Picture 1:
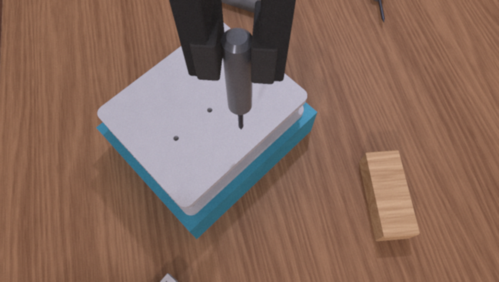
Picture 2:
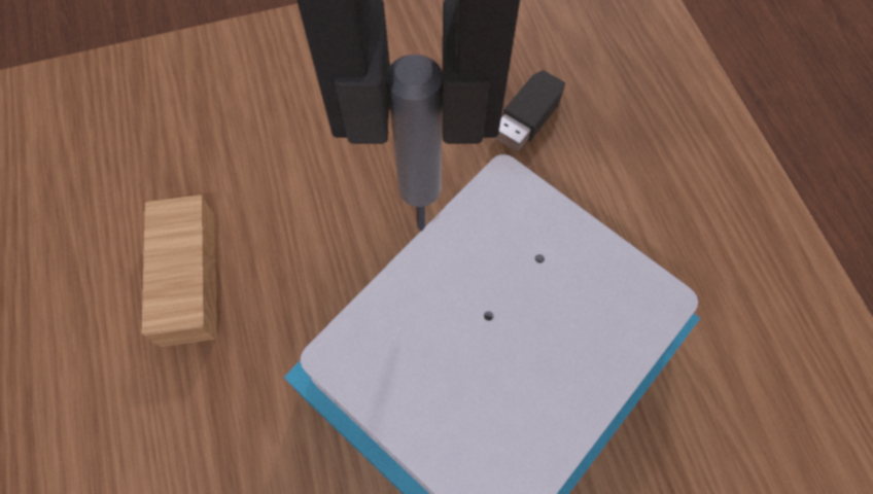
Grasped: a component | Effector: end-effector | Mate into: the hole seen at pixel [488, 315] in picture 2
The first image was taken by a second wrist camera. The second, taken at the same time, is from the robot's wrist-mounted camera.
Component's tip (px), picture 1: (241, 129)
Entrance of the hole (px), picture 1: (209, 110)
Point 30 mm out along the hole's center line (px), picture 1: (203, 84)
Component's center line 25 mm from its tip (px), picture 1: (240, 107)
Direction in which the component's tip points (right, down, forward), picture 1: [0.00, 0.40, 0.92]
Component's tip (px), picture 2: (421, 231)
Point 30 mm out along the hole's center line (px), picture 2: (497, 283)
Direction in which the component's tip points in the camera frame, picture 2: [0.00, 0.40, 0.92]
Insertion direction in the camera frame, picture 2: [-0.01, 0.41, 0.91]
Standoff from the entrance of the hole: 20.0 mm
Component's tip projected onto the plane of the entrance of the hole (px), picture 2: (422, 256)
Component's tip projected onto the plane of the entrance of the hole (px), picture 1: (242, 143)
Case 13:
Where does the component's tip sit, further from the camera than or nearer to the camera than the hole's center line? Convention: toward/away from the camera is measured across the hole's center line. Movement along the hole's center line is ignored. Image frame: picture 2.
Further
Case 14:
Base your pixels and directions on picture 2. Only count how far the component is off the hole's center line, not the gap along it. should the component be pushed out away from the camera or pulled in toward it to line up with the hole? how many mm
pulled in toward the camera, 18.0 mm
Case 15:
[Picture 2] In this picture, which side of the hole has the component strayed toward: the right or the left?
It has strayed toward the left.
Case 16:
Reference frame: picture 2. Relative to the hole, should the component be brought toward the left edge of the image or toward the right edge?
It should be brought toward the right edge.
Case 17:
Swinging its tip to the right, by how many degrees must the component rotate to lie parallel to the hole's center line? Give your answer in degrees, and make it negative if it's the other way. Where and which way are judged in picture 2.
-1
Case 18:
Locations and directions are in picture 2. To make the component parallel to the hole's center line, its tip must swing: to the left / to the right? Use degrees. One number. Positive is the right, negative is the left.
-1
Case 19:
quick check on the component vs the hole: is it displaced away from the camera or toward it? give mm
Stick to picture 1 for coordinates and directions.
toward the camera, 25.2 mm
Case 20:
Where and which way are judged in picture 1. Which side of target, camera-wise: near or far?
Near.
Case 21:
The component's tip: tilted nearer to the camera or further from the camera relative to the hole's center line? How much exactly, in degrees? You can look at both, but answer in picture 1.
0°
